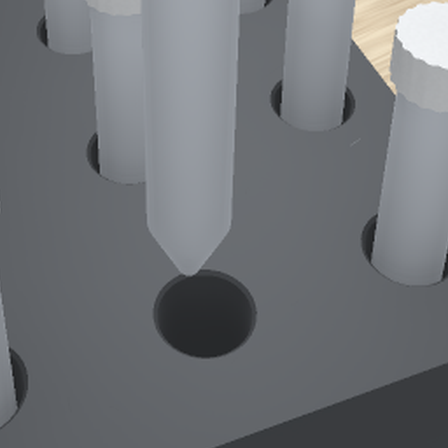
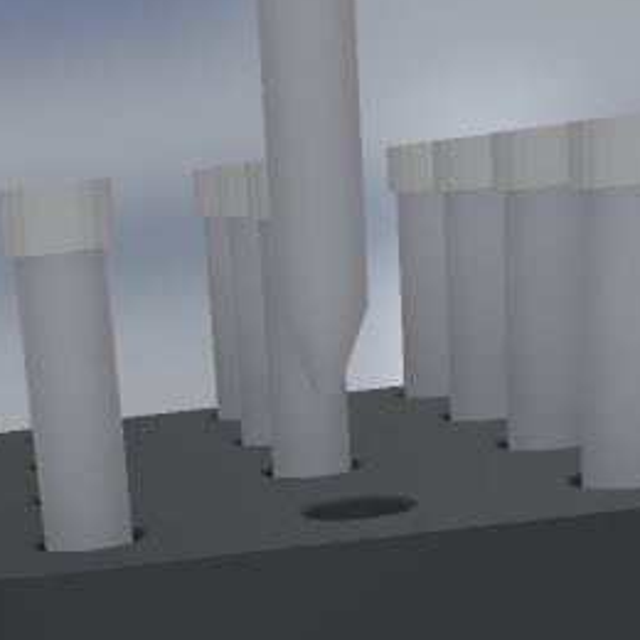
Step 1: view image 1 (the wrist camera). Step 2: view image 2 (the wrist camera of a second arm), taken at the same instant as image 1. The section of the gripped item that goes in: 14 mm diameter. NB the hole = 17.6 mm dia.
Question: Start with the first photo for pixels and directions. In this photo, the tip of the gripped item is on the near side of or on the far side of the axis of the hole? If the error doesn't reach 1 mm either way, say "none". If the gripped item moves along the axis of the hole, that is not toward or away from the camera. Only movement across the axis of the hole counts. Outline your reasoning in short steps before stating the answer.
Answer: The first photo: lower end at (188, 267), hole at (204, 312)
The second photo: lower end at (326, 393), hole at (357, 507)
Let g be the gap along the axis, d the offset away from the first photo's camera, and s the offset to the right in the first photo
s ≈ -3.0 mm
In the first photo it looks 7.2 mm out along the axis: 0.59 g + 0.81 d + 0.01 s = 7.2
In the second photo it looks 17.8 mm out along the axis: 0.98 g + 0.18 d - 0.04 s = 17.8
Solving: g = 18.9 mm, d = -4.9 mm
=> near side

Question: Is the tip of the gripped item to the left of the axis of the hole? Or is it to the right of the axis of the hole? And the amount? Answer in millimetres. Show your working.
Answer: Lower end at (188, 267), hole at (204, 312)
Gap along the axis ≈ 18.8 mm
Pushed straight in, it lands at (188, 334)
Its miss has a component of 16.2 px left
Scale that way ≈ 5.49 px/mm
Offset = 16.2 / 5.49 = 3.0 mm
=> left, 3.0 mm

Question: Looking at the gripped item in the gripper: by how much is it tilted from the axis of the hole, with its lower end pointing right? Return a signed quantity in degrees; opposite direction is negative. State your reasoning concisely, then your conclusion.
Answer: Lower end at (188, 267)
50 mm back along its center line: (190, 44)
If it were straight, that would be at (190, 44)
The difference has a component of 0.0 px right
At about 6.89 px/mm, that's 0.0 / 6.89 = 0.0 mm
Its upper end leans asin(0.0 / 50) = 0° that way
=> 0

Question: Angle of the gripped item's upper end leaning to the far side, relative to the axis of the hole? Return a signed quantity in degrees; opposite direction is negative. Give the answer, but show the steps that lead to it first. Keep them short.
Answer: If it were straight, the gripped item would be seen about 38° from end-on
It's seen about 38° from end-on
Its upper end leans 38 - 38 = 0°
=> 0
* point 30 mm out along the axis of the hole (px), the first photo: (207, 201)
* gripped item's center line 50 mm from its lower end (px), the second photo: (307, 44)
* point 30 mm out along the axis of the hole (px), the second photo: (347, 314)
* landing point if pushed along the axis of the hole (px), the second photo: (333, 514)
